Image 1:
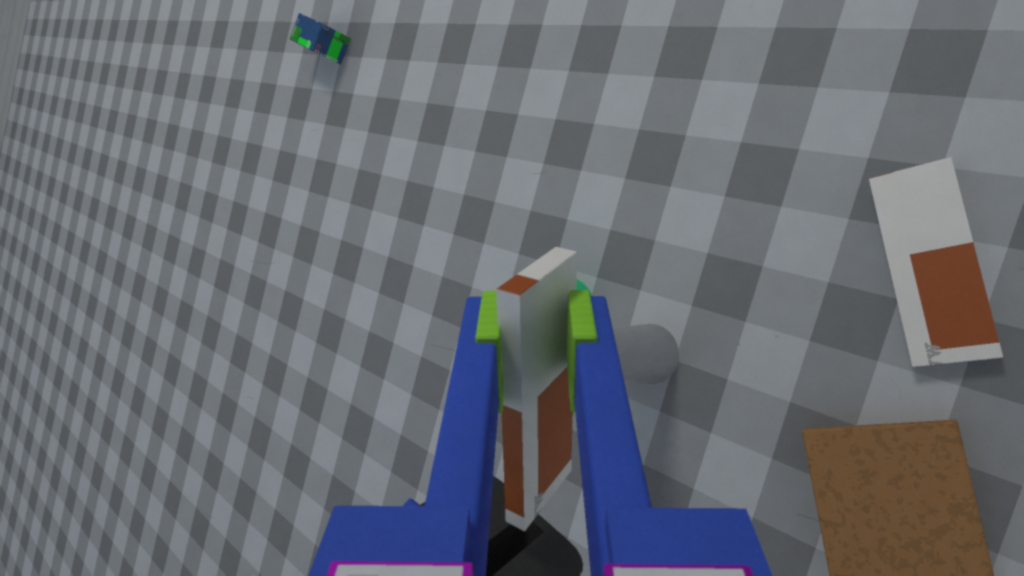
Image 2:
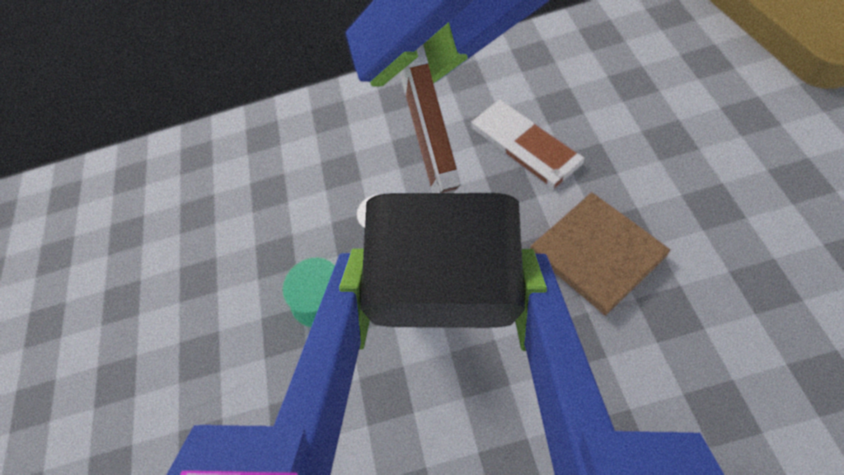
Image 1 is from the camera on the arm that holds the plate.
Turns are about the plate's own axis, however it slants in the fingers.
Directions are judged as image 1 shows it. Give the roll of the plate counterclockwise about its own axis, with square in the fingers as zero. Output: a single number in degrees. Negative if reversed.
-32
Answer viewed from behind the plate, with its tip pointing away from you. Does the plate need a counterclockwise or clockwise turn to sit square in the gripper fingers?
counterclockwise
